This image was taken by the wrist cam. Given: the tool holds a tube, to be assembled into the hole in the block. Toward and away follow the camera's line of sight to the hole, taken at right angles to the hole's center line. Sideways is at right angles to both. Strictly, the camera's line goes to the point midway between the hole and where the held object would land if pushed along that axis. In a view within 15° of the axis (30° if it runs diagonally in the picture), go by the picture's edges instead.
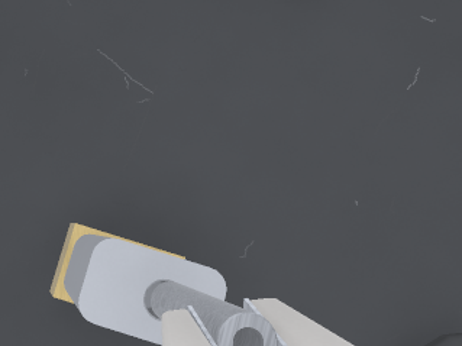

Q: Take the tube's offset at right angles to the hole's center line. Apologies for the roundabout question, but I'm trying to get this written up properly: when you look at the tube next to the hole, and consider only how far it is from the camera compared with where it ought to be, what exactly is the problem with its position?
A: It's too close to the camera
